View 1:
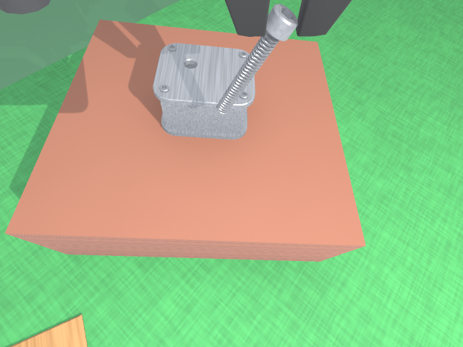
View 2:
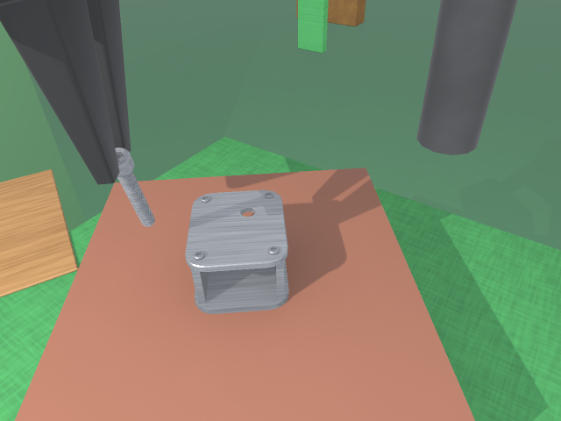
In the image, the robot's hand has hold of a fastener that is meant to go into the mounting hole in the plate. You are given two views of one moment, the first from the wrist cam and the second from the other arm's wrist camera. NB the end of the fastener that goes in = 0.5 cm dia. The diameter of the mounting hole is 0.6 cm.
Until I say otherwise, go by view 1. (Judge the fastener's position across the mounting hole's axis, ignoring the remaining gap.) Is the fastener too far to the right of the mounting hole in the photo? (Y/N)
Y
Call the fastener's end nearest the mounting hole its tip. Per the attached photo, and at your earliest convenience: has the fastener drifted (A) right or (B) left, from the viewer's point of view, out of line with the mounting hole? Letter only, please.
A
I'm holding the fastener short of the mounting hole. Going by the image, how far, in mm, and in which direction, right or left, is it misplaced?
13 mm, right
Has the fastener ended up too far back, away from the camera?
No
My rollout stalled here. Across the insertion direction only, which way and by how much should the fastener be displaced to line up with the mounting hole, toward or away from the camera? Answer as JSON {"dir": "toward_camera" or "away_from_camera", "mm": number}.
{"dir": "away_from_camera", "mm": 37}
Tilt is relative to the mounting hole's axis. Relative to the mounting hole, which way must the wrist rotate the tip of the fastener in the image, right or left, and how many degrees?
Right, 22 degrees
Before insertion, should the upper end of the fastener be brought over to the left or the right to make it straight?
left
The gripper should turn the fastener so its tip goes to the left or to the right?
So the tip goes to the right.
